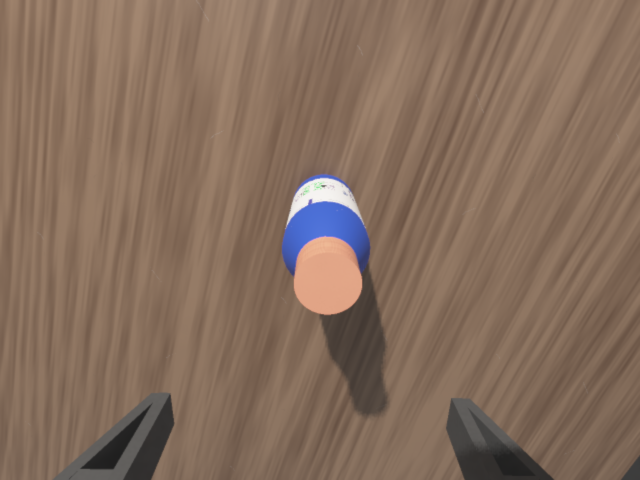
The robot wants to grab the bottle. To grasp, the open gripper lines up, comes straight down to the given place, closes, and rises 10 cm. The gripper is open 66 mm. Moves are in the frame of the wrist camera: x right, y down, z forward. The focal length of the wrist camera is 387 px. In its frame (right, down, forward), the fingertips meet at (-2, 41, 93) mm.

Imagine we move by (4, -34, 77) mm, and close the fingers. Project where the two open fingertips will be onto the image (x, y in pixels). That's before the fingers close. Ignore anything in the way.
(249, 253) and (400, 257)

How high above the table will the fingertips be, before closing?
113 mm

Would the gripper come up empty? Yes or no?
No

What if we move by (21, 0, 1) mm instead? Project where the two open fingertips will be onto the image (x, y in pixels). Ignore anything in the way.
(263, 406) and (534, 411)
